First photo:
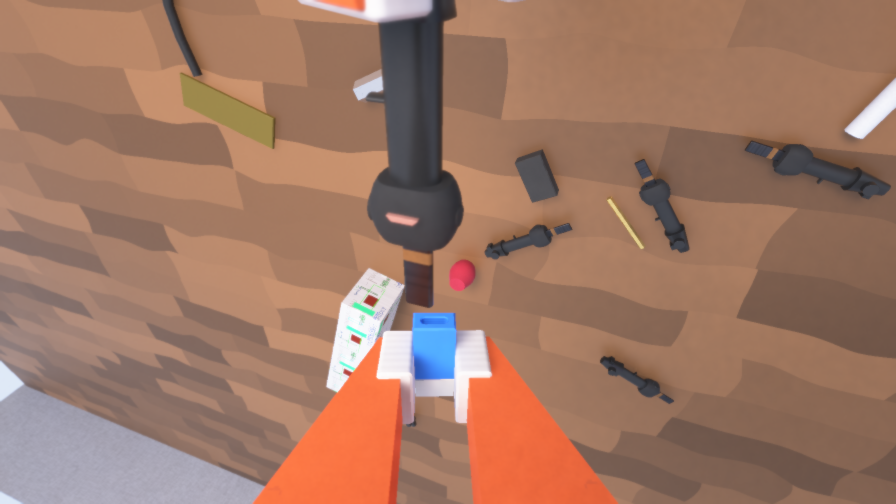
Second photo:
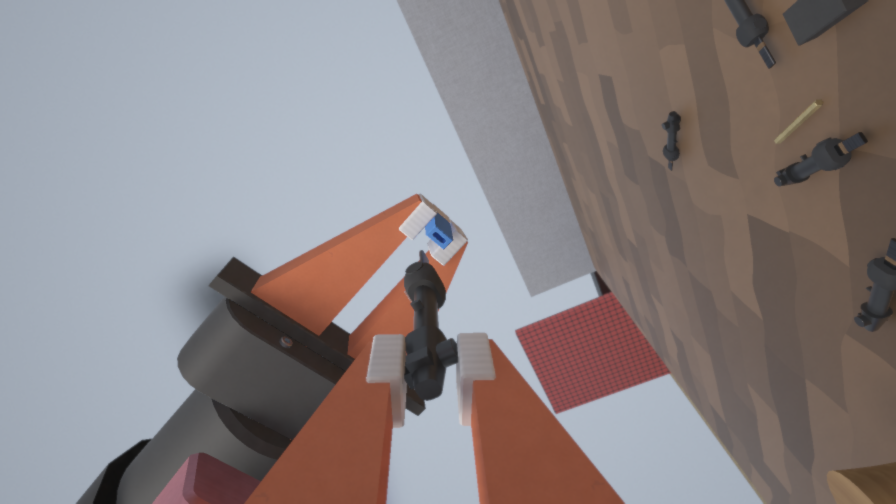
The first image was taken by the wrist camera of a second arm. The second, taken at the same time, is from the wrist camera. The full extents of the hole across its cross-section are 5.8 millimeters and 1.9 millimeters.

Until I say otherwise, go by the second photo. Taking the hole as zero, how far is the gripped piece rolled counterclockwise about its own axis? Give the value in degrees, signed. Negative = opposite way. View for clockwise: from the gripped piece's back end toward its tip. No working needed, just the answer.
-20
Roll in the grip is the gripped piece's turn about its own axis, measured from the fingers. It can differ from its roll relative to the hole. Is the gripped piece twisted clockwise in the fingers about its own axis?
no
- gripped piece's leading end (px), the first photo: [419, 302]
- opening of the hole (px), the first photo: [434, 320]
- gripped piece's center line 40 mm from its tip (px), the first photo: [412, 85]
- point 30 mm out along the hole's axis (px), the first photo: [434, 198]
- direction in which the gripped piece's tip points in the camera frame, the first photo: [-0.02, 0.80, 0.59]
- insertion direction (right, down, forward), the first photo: [-0.02, 0.80, 0.59]
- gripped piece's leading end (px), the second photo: [424, 256]
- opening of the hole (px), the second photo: [439, 237]
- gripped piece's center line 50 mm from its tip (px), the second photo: [427, 349]
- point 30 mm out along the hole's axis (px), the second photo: [444, 278]
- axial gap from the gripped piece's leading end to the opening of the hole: 10.5 mm
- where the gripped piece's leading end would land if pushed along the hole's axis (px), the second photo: [423, 243]
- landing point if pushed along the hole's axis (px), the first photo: [420, 340]
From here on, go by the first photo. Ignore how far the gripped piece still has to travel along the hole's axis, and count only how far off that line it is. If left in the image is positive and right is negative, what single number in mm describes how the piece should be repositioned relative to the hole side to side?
-3.0 mm
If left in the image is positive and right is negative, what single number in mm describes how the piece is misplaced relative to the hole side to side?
+3.0 mm
